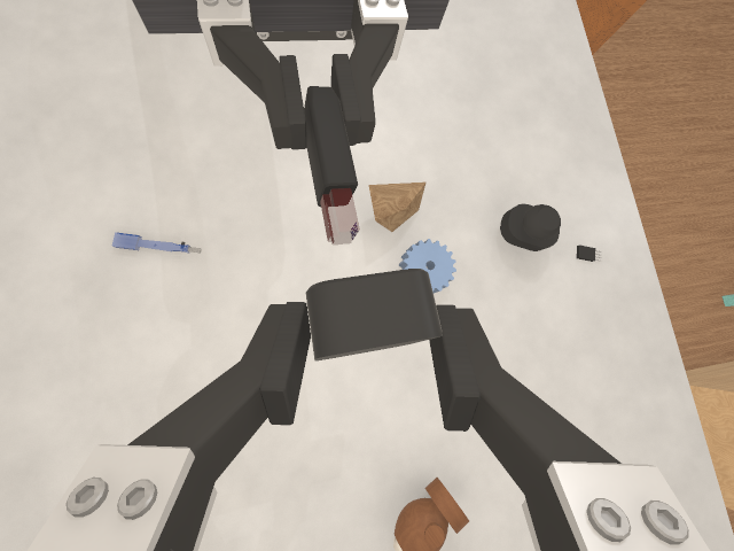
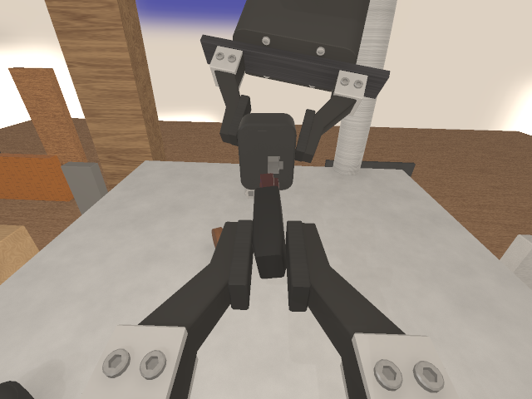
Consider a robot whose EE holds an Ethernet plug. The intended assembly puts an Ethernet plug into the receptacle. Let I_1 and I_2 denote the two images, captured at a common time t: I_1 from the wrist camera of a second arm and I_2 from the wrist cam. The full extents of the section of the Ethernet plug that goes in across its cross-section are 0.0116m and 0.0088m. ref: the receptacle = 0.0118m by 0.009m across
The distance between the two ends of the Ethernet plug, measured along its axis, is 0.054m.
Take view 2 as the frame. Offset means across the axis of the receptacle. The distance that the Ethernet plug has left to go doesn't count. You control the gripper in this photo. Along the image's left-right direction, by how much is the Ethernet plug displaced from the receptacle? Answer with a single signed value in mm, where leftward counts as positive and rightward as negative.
+2.9 mm
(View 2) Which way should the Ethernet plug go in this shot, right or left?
It should go right.
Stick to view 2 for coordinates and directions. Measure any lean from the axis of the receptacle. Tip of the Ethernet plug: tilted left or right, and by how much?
Left by 2°
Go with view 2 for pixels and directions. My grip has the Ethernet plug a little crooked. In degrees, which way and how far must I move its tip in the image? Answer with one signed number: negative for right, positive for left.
-2°
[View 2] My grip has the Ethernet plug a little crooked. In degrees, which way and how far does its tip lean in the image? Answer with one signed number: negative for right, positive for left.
2°
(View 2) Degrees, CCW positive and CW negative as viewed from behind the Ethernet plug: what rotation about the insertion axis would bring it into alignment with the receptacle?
-8°
